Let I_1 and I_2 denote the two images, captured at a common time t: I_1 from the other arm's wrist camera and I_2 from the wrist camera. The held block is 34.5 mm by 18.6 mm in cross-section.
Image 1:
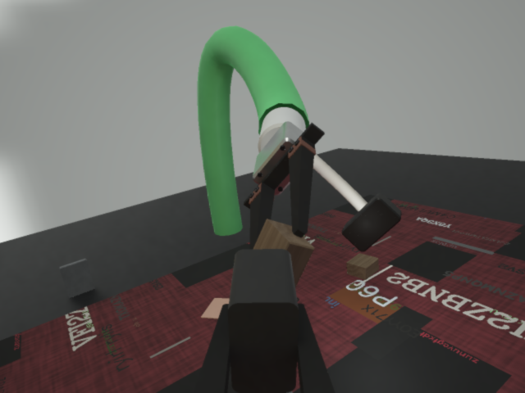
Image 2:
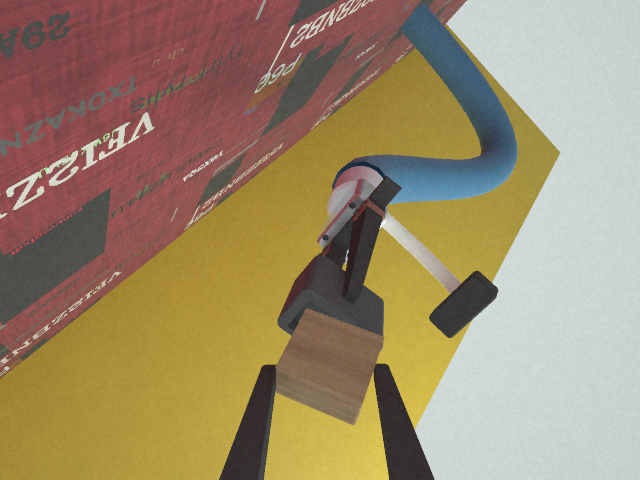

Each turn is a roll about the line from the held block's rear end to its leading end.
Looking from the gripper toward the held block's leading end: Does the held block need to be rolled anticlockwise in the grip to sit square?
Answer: yes
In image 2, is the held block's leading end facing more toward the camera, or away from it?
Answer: away
